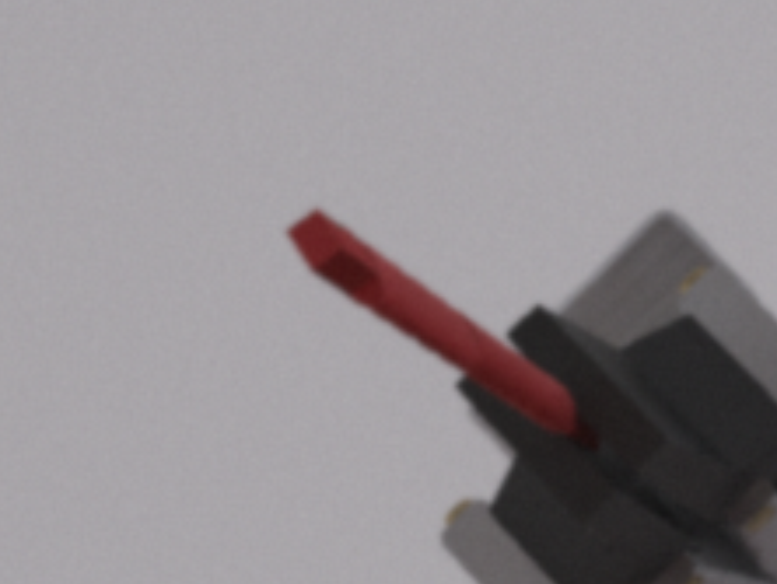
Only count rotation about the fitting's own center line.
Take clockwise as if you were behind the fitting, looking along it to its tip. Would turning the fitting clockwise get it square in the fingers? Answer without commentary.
yes
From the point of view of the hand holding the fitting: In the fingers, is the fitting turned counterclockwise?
yes
